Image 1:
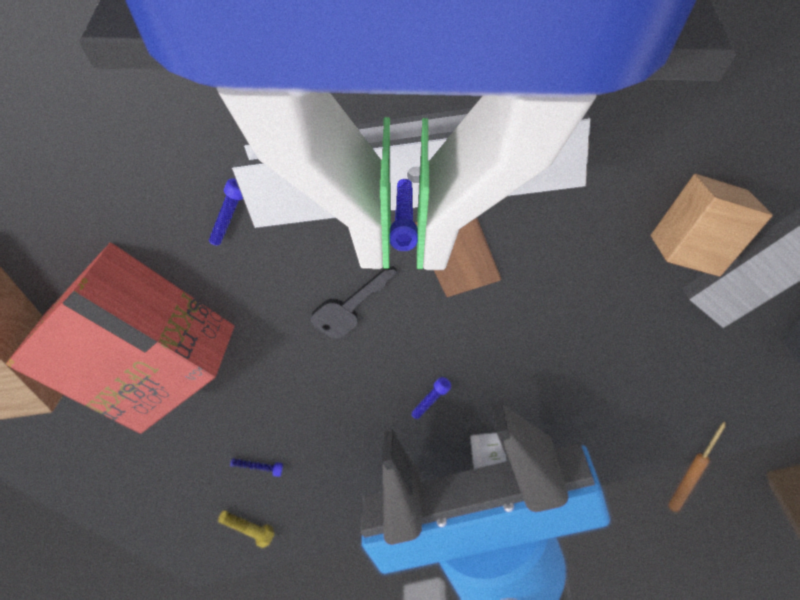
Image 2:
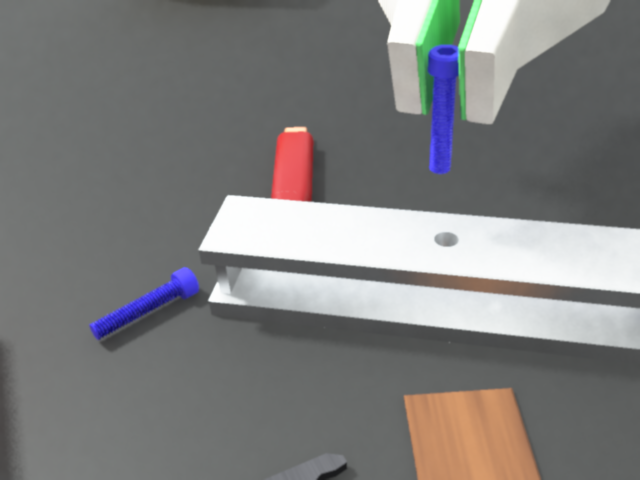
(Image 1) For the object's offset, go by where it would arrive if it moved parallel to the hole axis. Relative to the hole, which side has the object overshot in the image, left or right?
Left

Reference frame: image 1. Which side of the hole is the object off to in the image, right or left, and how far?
Left, 3.6 mm

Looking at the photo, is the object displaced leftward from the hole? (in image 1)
Yes

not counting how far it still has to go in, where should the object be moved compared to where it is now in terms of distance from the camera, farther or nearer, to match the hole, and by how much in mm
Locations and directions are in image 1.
farther, 5.1 mm

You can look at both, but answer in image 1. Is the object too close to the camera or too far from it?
Too close
